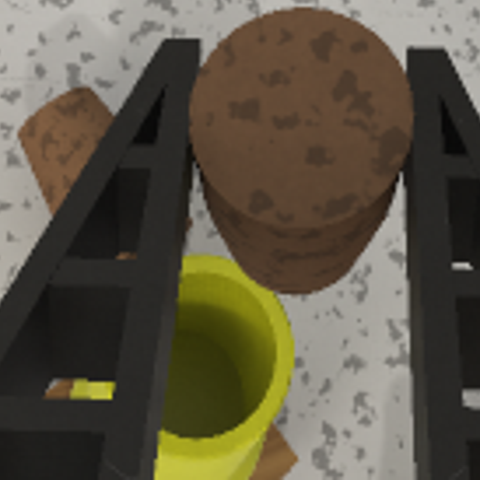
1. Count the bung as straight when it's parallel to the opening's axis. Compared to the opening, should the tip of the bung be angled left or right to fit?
Left.
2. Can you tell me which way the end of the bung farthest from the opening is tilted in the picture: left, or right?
Left
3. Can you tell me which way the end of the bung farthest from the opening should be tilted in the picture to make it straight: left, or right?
Right
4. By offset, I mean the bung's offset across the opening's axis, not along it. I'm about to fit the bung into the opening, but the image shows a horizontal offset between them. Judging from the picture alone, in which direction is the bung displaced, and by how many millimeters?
Right, 4.2 mm.
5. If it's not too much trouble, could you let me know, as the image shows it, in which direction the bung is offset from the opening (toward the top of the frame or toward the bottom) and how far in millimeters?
Toward the top of the frame, 2.8 mm
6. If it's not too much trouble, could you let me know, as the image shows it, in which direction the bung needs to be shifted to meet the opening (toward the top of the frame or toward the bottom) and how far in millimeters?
Toward the bottom of the frame, 2.8 mm
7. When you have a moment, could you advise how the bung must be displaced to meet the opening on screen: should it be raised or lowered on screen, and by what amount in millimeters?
Lowered, 2.8 mm
